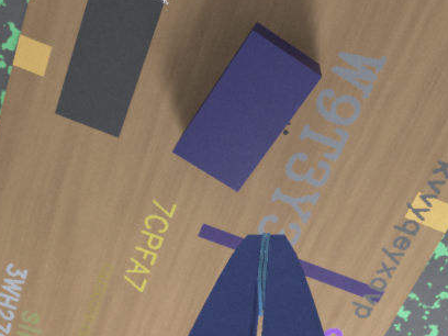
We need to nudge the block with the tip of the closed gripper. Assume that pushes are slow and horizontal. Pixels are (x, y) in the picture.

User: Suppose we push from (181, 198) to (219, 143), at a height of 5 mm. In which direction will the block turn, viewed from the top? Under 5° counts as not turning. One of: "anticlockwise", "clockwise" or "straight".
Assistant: straight
